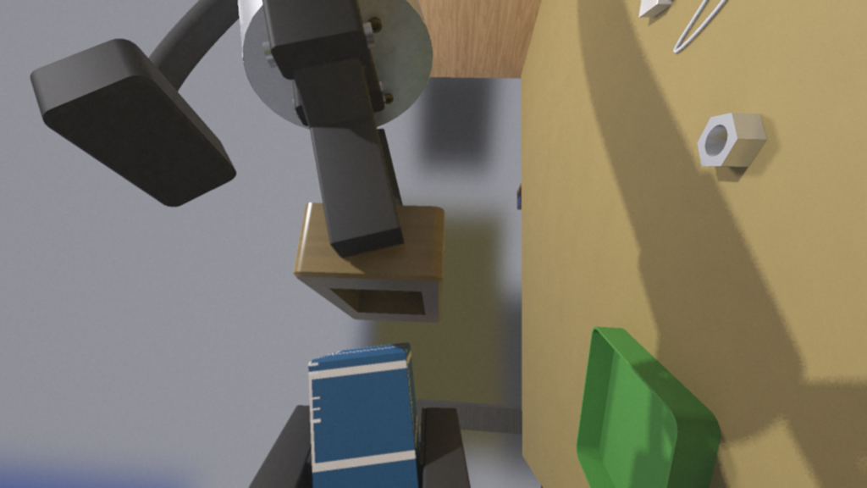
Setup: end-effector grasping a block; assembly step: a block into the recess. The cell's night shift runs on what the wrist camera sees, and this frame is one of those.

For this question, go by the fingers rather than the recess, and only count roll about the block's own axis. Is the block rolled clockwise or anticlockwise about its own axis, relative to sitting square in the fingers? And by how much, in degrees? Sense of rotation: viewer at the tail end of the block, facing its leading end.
clockwise, 1 degree

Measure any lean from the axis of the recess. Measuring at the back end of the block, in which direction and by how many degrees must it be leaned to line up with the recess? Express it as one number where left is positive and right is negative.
+10°

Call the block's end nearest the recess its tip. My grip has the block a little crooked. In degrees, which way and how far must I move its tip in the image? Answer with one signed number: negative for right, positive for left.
-10°

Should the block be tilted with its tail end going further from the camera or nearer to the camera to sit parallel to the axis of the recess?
nearer

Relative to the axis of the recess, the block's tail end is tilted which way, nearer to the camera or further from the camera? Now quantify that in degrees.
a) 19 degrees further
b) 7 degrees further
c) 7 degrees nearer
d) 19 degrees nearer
b

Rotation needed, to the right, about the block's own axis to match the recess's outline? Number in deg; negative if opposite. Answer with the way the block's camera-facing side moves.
-2

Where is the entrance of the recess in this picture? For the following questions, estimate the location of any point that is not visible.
(384, 303)

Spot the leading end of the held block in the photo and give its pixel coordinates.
(367, 349)

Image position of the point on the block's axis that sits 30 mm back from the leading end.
(376, 470)

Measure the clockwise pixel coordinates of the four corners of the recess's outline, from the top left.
(328, 288), (421, 291), (425, 315), (357, 312)

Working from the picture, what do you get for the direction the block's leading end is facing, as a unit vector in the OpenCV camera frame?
[-0.11, -0.97, 0.21]

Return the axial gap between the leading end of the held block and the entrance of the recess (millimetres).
12.8 mm

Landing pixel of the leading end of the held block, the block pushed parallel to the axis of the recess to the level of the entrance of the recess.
(372, 303)

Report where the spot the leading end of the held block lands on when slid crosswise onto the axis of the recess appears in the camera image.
(380, 350)
